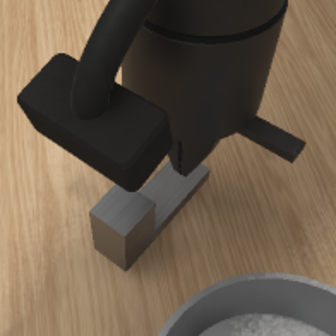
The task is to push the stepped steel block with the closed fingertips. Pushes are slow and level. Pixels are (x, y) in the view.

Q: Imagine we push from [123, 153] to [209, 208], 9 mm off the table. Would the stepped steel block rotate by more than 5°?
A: Yes
